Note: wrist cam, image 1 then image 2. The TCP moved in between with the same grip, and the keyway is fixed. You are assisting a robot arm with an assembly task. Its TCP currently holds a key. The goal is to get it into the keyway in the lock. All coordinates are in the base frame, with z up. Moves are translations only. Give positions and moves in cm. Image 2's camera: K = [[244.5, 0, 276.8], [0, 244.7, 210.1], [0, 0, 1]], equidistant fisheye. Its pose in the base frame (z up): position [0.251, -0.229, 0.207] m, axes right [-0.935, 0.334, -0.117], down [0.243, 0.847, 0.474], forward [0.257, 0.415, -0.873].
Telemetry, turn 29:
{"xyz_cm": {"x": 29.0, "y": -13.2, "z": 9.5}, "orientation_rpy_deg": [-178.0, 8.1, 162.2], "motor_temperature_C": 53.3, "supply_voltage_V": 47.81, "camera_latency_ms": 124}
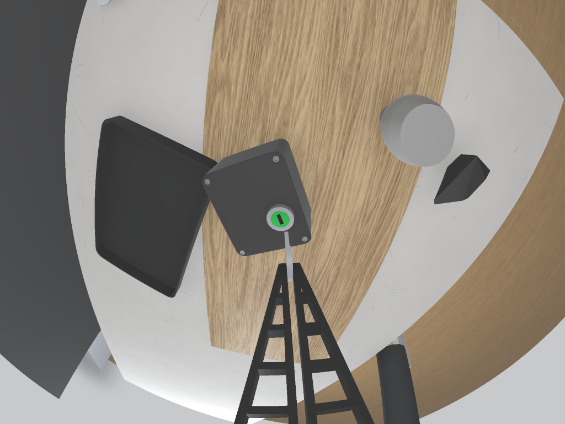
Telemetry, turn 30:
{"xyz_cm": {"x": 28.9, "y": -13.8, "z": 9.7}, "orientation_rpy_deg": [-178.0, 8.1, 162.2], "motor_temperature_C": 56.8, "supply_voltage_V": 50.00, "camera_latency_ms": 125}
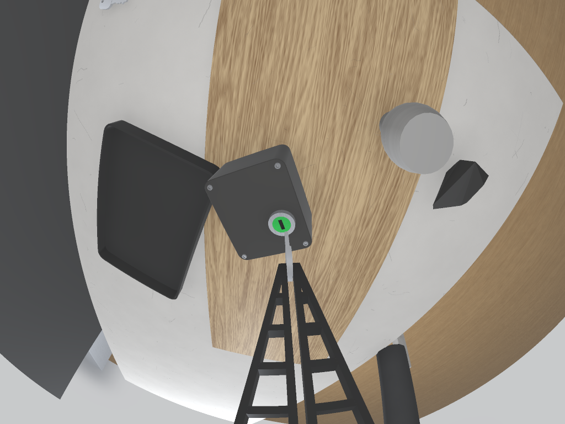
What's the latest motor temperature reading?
56.8 C
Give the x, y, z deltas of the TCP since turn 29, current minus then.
{"x": -0.1, "y": -0.6, "z": 0.2}
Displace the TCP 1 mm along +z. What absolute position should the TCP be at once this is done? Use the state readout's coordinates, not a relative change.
{"x": 28.9, "y": -13.8, "z": 9.8}
